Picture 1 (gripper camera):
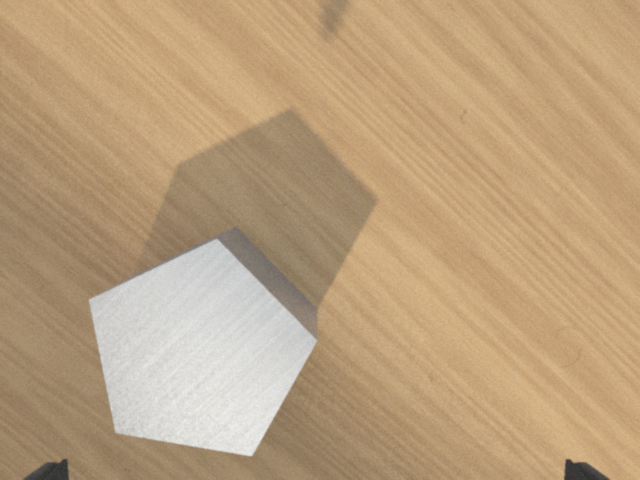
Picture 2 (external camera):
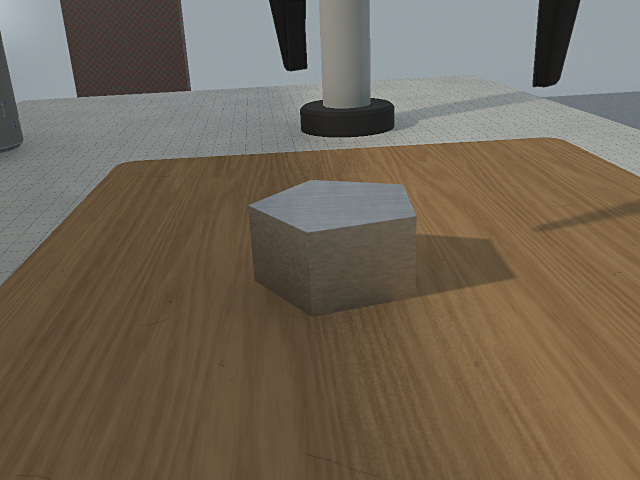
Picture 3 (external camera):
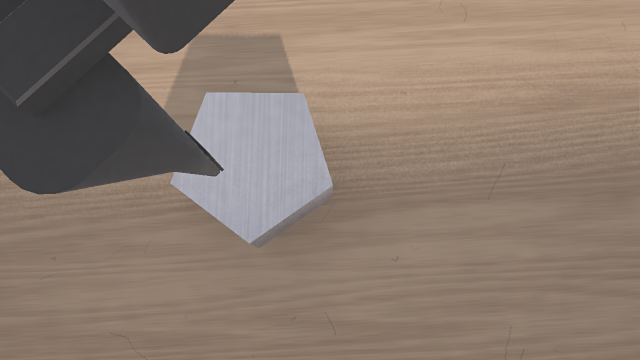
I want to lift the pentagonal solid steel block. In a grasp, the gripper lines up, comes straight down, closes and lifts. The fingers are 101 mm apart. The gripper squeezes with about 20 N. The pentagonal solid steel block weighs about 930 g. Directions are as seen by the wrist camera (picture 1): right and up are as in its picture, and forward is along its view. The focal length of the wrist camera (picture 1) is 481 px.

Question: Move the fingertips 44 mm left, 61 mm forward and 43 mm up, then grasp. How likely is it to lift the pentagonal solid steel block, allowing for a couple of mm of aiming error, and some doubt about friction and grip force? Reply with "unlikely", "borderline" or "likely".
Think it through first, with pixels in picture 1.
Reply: Open fingertips: (32, 259) and (336, 259)
Their height above the table: 22 mm
Way in: clear.
The fingers overlap it by 13 mm from their tips.
They meet a corner or a slope.
That's too steep for friction to hold.
Answer: unlikely
